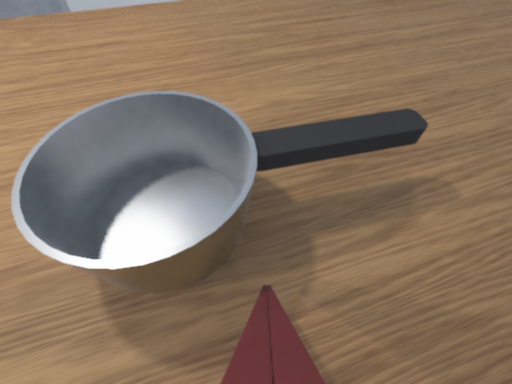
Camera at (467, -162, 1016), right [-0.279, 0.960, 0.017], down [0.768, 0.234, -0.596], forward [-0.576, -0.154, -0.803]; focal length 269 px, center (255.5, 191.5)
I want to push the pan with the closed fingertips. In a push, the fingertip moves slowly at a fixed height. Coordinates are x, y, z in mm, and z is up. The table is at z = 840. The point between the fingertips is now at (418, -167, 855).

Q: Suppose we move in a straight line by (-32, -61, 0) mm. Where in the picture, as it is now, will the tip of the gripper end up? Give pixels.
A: (192, 218)

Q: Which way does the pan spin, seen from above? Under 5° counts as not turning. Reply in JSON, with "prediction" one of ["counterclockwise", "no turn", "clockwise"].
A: {"prediction": "no turn"}
